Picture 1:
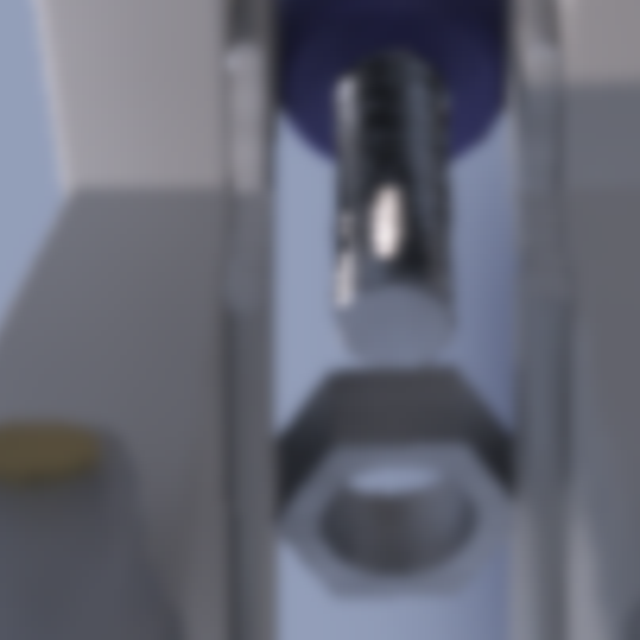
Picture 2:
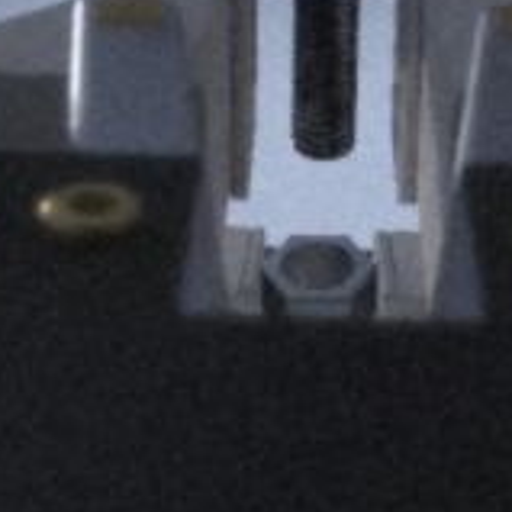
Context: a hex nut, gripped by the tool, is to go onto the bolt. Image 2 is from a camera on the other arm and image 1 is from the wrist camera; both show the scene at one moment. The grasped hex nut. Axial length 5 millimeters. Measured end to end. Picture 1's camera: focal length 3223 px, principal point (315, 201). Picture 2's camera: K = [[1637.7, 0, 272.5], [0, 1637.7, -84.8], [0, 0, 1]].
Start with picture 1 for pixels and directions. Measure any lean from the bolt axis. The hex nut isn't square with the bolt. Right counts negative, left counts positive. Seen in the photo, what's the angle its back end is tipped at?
-3°

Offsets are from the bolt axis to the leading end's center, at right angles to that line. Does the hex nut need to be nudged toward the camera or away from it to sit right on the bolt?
Away from it

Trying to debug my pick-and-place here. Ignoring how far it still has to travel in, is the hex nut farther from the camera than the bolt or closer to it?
Closer
